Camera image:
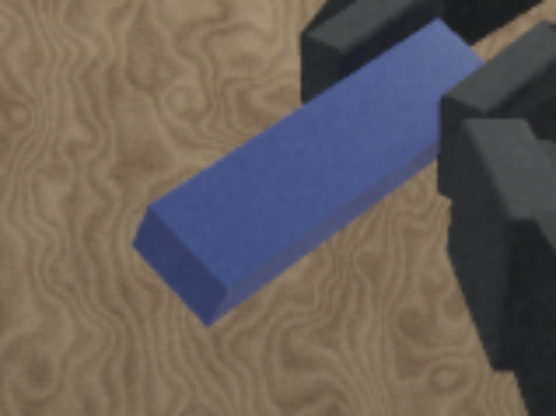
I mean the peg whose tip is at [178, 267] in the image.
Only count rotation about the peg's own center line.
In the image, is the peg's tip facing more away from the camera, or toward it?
toward
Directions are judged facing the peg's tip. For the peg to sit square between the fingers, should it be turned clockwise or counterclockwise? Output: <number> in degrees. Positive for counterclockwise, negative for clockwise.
+26
